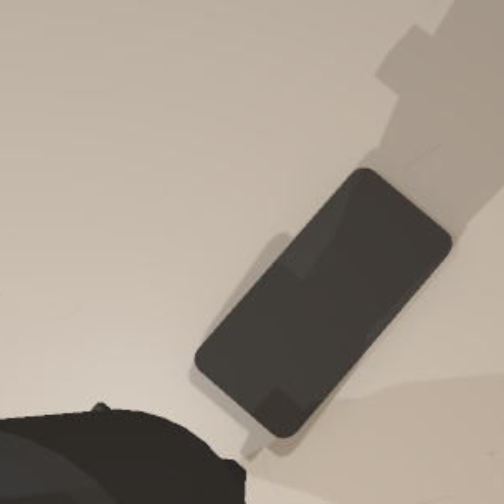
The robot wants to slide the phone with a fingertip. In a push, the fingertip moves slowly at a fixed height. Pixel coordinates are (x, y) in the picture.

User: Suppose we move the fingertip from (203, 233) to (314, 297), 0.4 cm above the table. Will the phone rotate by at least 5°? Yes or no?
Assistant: No
